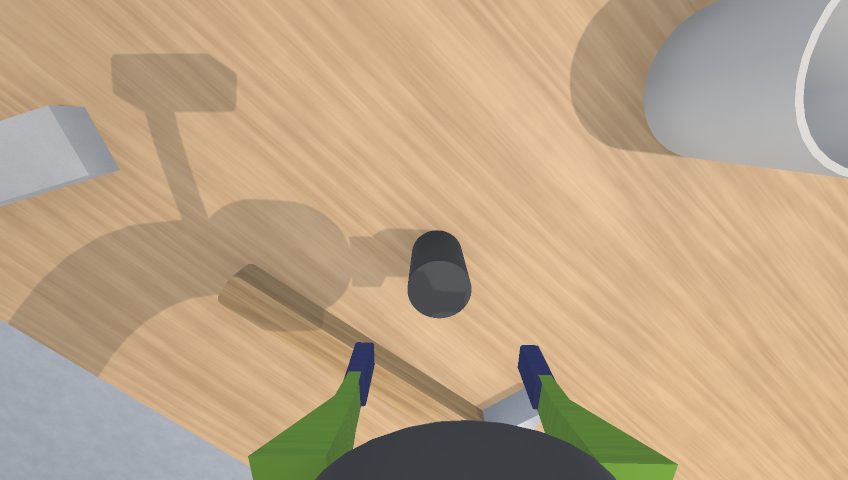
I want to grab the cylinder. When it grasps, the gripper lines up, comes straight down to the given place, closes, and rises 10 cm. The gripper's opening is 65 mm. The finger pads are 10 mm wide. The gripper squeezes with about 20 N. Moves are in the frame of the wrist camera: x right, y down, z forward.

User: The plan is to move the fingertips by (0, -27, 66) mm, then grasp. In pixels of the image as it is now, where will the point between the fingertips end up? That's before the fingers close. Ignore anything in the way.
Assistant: (439, 278)

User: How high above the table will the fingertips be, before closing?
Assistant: 34 mm

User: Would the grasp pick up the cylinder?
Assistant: Yes.

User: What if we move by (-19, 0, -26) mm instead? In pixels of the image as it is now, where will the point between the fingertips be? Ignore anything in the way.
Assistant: (401, 378)
